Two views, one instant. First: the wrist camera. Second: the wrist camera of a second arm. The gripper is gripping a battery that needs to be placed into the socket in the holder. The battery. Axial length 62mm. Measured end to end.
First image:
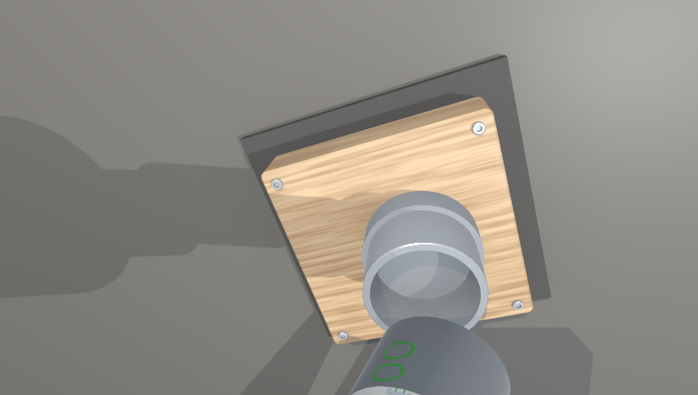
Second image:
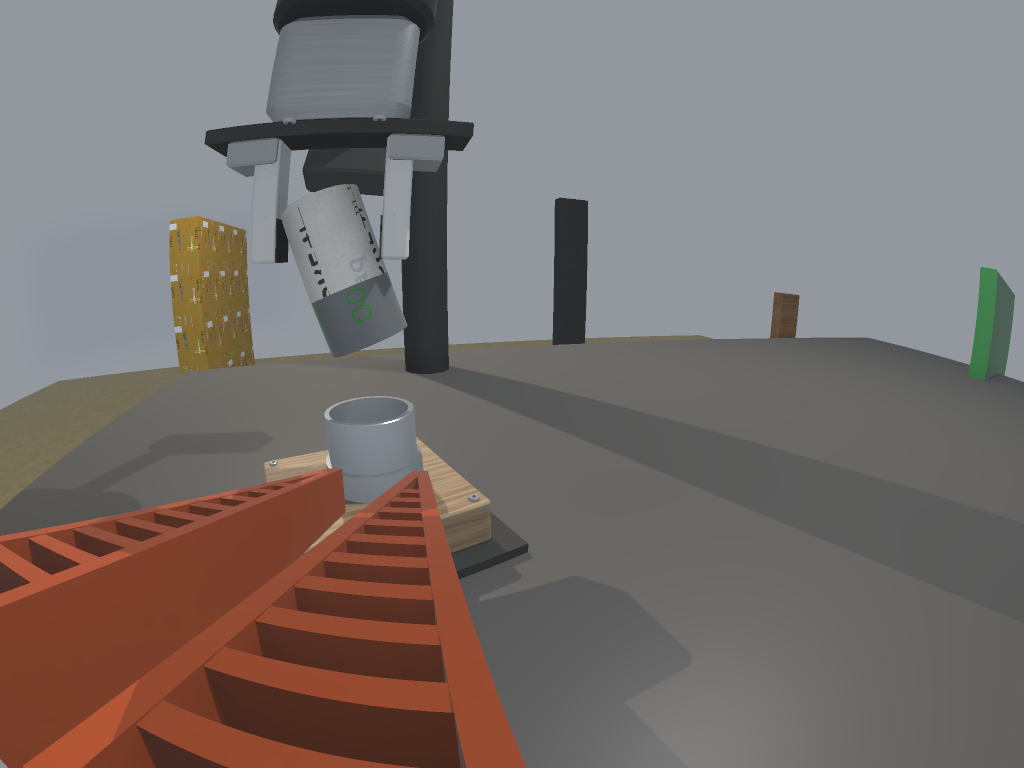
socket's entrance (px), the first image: (424, 296)
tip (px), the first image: (440, 371)
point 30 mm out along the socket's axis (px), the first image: (429, 374)
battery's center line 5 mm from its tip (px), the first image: (435, 385)
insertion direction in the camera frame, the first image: [0.12, -0.43, 0.90]
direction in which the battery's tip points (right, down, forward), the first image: [0.43, -0.37, 0.82]
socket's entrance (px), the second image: (368, 409)
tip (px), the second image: (370, 341)
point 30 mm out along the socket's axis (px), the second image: (362, 338)
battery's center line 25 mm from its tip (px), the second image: (347, 283)
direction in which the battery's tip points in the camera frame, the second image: [0.31, 0.90, 0.32]
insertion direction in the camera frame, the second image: [-0.01, 0.96, 0.27]
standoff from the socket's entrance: 28.6 mm
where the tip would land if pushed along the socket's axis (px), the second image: (375, 408)
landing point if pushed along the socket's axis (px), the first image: (433, 297)
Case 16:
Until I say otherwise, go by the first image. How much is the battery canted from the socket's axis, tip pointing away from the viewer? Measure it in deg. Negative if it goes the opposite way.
4
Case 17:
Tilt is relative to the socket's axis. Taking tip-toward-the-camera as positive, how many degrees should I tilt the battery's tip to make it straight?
4 degrees
